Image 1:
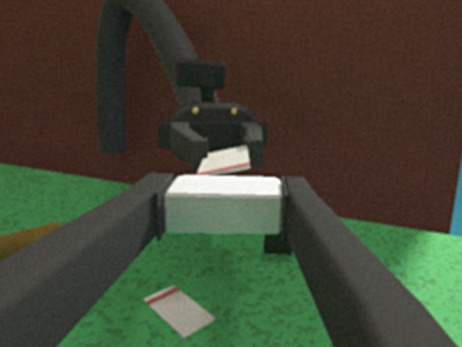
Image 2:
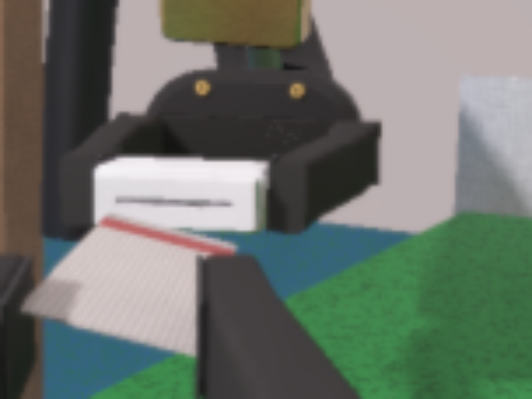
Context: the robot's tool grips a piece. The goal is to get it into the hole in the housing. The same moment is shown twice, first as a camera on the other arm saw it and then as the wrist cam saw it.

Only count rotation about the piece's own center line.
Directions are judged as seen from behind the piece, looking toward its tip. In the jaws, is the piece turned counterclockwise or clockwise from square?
clockwise
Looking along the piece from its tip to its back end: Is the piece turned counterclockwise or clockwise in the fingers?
counterclockwise
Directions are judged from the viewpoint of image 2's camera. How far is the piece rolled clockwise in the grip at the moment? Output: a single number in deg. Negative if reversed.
+13
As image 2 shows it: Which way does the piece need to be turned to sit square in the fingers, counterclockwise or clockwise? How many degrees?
counterclockwise, 13 deg
